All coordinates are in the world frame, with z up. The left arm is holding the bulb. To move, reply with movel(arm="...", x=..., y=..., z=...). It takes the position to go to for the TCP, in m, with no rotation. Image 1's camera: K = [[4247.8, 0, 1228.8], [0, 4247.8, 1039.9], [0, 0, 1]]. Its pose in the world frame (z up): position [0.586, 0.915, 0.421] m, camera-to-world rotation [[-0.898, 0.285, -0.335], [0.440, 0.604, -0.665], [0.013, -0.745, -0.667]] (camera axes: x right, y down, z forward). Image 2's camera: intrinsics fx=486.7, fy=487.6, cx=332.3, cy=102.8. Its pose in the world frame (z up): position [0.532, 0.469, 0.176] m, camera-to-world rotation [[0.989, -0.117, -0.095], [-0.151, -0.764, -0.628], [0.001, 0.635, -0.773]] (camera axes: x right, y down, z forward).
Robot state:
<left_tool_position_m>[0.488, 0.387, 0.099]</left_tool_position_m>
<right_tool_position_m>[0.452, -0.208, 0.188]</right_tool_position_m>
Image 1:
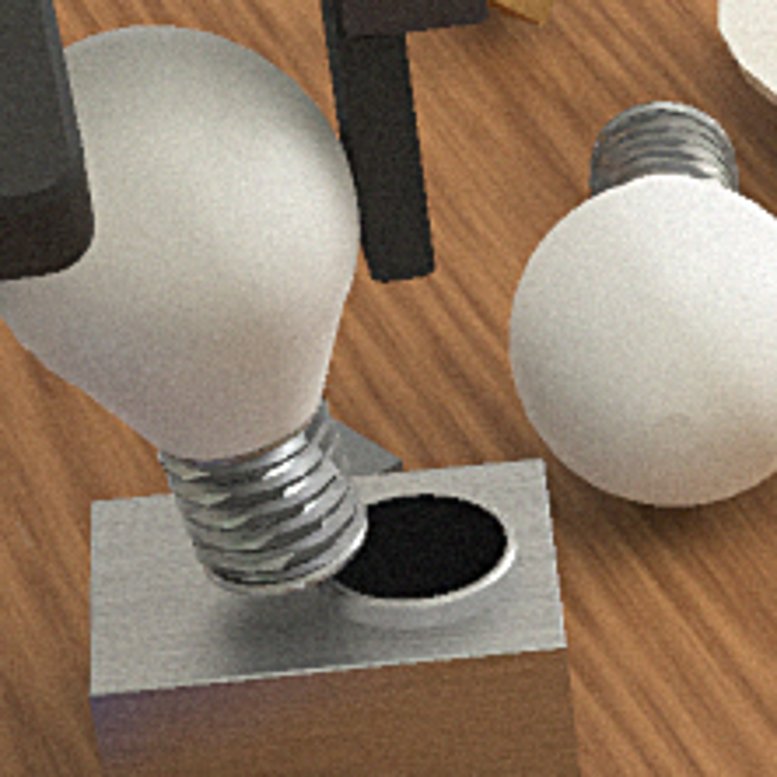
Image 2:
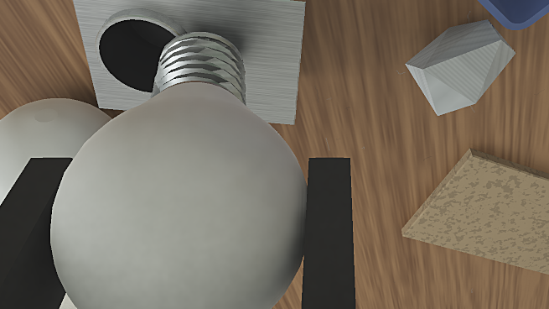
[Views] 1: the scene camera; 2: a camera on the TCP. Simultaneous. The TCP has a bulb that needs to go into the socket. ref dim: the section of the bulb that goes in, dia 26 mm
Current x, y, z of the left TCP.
[0.488, 0.387, 0.099]
